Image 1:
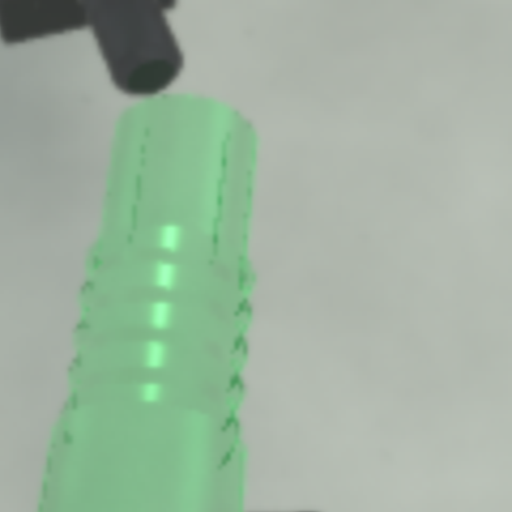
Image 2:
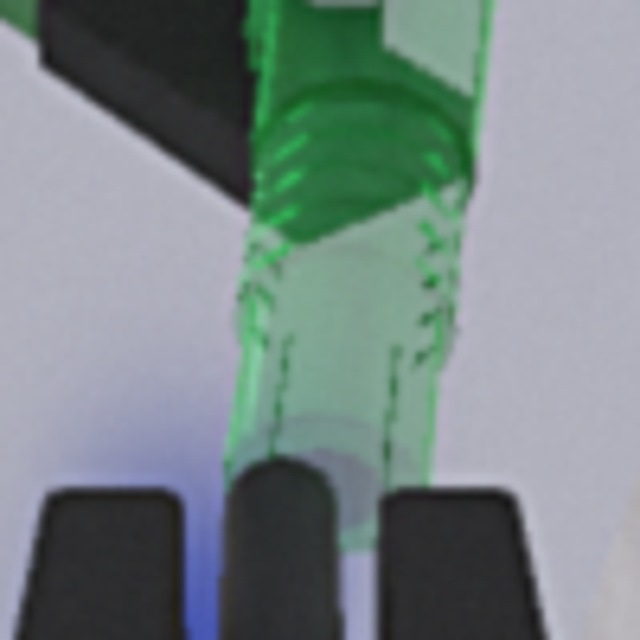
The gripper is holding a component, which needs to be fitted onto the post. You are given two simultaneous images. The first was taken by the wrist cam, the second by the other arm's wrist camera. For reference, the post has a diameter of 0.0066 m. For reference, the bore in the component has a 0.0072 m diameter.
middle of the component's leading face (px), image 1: (186, 135)
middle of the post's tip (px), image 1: (151, 77)
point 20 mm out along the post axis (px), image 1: (224, 249)
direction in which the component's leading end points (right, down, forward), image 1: [0.10, -0.93, 0.37]
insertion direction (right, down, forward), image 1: [-0.30, -0.85, 0.43]
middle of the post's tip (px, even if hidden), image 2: (280, 500)
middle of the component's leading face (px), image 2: (325, 490)
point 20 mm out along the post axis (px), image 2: (280, 373)
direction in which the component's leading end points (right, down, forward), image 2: [-0.10, 0.76, -0.65]
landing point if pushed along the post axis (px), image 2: (326, 526)
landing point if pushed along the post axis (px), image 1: (169, 94)
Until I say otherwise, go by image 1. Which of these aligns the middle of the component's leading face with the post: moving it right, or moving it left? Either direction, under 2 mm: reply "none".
none
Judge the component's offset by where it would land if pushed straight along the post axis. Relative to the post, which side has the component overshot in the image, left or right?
Right
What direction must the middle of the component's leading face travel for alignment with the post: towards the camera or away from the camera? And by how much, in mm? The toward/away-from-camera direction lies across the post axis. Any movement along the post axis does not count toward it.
3.0 mm towards
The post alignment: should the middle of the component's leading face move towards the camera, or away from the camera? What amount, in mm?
3.0 mm towards
